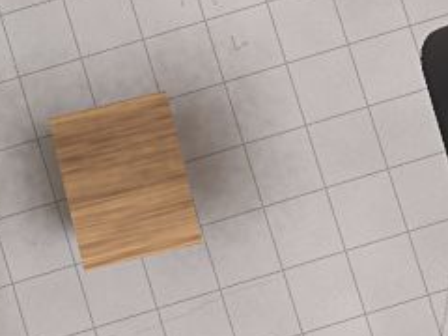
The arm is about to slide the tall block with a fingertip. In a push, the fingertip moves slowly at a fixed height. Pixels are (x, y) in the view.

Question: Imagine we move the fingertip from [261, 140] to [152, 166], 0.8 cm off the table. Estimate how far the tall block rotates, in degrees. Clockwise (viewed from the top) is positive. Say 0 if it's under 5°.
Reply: 0
